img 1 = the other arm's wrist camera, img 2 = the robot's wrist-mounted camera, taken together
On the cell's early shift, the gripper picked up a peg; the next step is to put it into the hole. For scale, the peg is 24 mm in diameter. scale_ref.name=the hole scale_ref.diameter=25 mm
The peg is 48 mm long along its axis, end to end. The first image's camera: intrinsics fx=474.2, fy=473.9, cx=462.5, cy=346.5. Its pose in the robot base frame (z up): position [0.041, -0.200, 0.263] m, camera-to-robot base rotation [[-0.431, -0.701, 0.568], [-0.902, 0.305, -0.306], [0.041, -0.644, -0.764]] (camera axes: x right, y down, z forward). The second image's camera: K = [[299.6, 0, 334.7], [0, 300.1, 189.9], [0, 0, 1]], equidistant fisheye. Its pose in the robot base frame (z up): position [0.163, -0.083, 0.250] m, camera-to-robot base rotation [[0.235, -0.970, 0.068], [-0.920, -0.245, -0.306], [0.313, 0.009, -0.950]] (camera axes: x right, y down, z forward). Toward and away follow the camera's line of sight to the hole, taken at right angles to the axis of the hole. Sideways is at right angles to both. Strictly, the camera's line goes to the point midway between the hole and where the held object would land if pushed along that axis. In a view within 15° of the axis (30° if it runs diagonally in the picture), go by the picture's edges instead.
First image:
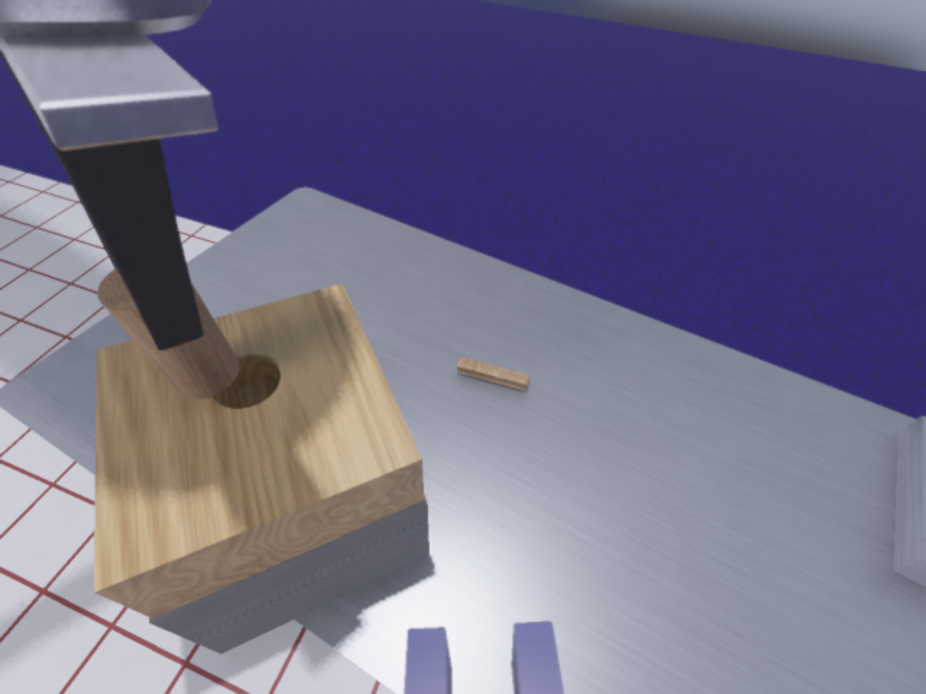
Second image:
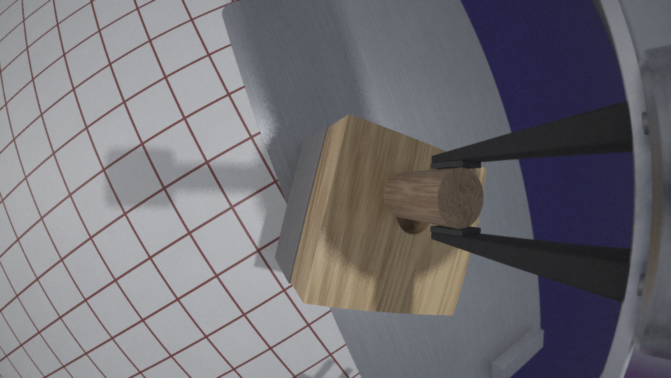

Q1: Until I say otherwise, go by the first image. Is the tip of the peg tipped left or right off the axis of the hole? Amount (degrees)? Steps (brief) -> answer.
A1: Tip at [206, 372]
10 mm back along its center line: [195, 357]
If it were straight, that would be at [196, 356]
The difference has a component of 1.4 px left
At about 3.06 px/mm, that's 1.4 / 3.06 = 0.5 mm
Its back end leans asin(0.5 / 10) = 3° that way, so its tip points right
So: Right, 3°

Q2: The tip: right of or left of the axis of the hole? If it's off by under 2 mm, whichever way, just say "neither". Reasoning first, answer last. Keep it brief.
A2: Tip at [206, 372], hole at [246, 380]
Gap along the axis ≈ 3.4 mm
Pushed straight in, it lands at [210, 378]
Its miss has a component of 31.1 px left
Scale that way ≈ 2.85 px/mm
Offset = 31.1 / 2.85 = 10.9 mm
So: Left

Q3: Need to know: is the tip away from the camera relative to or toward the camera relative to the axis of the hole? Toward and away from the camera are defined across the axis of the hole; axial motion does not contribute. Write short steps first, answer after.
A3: The first image: tip at [206, 372], hole at [246, 380]
The second image: tip at [403, 195], hole at [416, 211]
Let g be the gap along the axis, d the offset away from the first image's camera, and s the offset to the right in the first image
s ≈ -10.9 mm
In the first image it looks 8.7 mm out along the axis: 0.66 g + 0.75 d + 0.03 s = 8.7
In the second image it looks -7.9 mm across the axis (down is positive): -0.99 d - 0.11 s = -7.9
Solving: g = 3.2 mm, d = 9.2 mm
So: Away
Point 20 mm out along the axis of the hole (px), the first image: [229, 346]
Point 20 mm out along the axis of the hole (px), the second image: [438, 214]
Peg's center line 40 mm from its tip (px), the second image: [449, 197]
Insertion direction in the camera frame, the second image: [-0.31, -0.01, 0.95]
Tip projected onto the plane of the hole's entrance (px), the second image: [400, 195]

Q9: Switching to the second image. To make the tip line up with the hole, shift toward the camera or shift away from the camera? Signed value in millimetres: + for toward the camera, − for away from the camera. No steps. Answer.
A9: -11.5

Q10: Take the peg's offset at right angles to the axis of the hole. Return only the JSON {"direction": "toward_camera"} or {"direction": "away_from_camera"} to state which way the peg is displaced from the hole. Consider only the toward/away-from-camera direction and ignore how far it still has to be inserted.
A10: {"direction": "toward_camera"}
